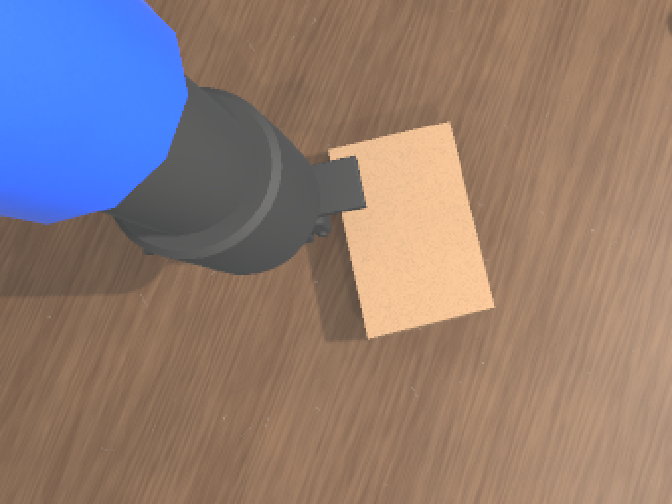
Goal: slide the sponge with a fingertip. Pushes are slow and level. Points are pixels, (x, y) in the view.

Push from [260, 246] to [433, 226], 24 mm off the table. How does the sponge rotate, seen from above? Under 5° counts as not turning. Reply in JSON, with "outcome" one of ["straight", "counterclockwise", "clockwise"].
{"outcome": "straight"}
